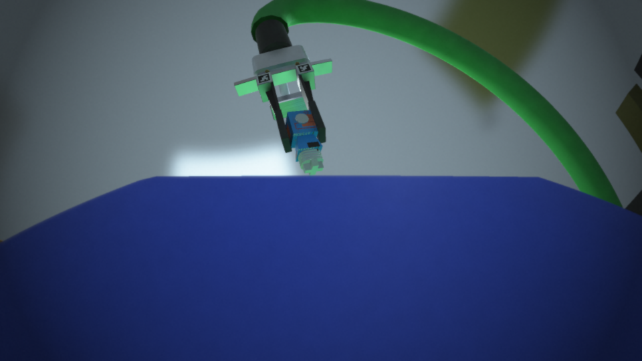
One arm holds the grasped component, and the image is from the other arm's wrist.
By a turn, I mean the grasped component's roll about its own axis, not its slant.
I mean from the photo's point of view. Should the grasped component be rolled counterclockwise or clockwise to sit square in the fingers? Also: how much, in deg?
14.5 degrees counterclockwise
